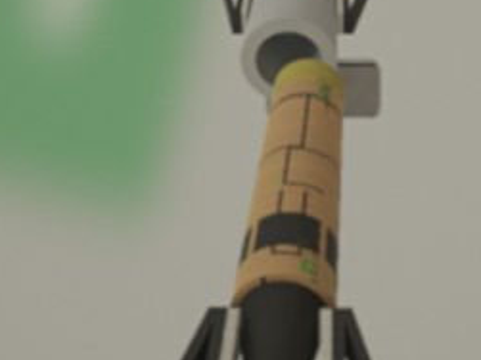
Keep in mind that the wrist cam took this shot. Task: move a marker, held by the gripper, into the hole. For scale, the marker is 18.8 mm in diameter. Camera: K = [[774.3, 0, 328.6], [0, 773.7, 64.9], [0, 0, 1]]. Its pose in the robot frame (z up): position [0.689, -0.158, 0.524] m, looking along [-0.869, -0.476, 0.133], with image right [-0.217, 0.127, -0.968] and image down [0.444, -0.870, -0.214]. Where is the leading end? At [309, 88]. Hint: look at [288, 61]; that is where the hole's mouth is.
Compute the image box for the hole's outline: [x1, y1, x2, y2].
[255, 31, 322, 90]
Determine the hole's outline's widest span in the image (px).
67 px
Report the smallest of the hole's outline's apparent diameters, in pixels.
59 px
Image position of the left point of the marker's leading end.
[278, 85]
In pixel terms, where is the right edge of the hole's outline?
[322, 64]
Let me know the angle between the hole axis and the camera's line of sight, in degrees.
29°
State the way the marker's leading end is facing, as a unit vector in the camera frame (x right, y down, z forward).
[0.03, -0.45, 0.89]
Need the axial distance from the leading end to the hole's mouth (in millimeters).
14.5 mm
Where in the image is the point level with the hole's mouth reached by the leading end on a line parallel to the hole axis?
[310, 63]
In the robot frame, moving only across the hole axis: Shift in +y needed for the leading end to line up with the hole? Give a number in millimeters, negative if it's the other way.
-0.3
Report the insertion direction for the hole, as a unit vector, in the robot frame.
[-0.98, 0.00, 0.21]
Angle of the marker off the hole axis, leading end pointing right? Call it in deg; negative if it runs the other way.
+2
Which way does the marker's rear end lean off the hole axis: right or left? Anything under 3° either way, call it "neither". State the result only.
neither
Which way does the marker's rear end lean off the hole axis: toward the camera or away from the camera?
toward
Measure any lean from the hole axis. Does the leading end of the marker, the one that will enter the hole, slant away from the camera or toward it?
away
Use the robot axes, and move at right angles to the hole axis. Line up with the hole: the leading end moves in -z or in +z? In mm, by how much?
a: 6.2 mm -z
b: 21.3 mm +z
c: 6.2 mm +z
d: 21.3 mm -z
c
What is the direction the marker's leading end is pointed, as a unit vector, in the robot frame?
[-0.98, -0.03, 0.18]
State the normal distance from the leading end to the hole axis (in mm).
6.3 mm
